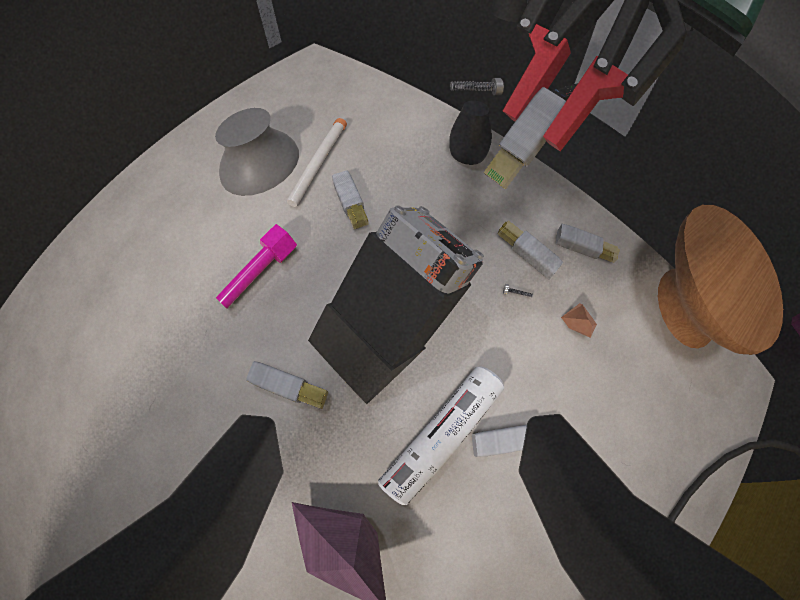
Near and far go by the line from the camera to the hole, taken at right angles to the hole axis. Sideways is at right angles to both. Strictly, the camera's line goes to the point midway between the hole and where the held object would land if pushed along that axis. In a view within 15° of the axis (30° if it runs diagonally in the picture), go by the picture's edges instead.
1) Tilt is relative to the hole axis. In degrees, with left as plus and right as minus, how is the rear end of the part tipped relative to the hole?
-2.3°
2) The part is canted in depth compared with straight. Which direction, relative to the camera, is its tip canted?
Toward the camera
